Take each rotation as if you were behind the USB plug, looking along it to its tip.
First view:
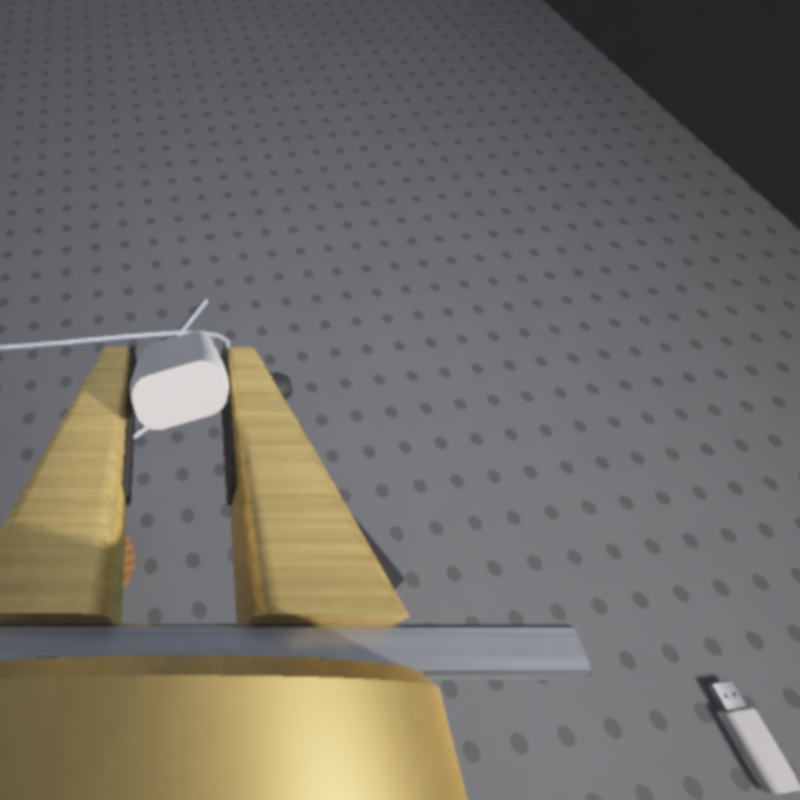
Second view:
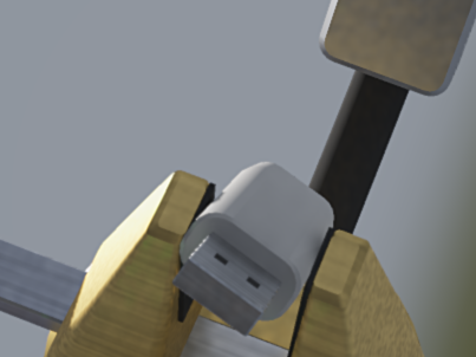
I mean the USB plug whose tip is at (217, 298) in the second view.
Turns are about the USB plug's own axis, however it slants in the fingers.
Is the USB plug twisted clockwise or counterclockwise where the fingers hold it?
counterclockwise
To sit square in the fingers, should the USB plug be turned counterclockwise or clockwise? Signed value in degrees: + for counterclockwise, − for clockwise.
-17
